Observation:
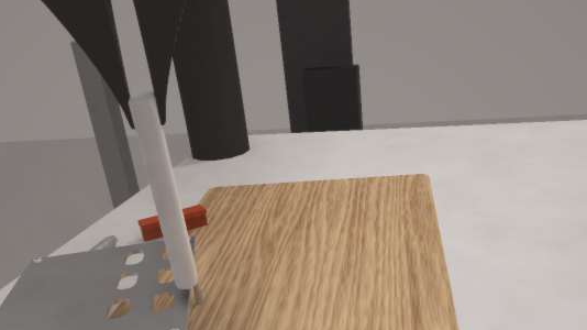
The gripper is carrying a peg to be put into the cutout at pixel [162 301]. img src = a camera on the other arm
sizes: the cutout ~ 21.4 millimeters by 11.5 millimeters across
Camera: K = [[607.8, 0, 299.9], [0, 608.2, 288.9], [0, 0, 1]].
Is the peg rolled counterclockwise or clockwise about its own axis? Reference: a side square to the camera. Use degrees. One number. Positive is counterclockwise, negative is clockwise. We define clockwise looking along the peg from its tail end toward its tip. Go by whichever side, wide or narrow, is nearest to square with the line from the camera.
-7
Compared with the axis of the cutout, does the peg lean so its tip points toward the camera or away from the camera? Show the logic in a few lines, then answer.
Tip at (186, 280)
50 mm back along its center line: (165, 193)
If it were straight, that would be at (167, 191)
The difference has a component of 1.7 px toward the camera
At about 0.59 px/mm, that's 1.7 / 0.59 = 2.9 mm
Its tail end leans asin(2.9 / 50) = 3° that way, so its tip points away from the camera
Final answer: Away
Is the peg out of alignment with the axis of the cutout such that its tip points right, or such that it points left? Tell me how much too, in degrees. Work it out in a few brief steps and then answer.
Tip at (186, 280)
50 mm back along its center line: (165, 193)
If it were straight, that would be at (167, 191)
The difference has a component of 2.8 px left
At about 2.04 px/mm, that's 2.8 / 2.04 = 1.4 mm
Its tail end leans asin(1.4 / 50) = 2° that way, so its tip points right
Final answer: 2 degrees right
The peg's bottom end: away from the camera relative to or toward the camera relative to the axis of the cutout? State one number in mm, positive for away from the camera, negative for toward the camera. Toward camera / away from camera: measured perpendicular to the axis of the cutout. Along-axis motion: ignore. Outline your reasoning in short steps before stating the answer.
Tip at (186, 280), cutout at (162, 301)
Gap along the axis ≈ 4.8 mm
Pushed straight in, it lands at (188, 288)
Its miss has a component of 7.6 px away from the camera
Scale that way ≈ 0.82 px/mm
Offset = 7.6 / 0.82 = 9.3 mm
Final answer: +9.3
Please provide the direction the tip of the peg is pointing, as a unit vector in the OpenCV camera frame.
[0.12, 0.85, 0.52]
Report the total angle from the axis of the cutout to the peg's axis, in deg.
4
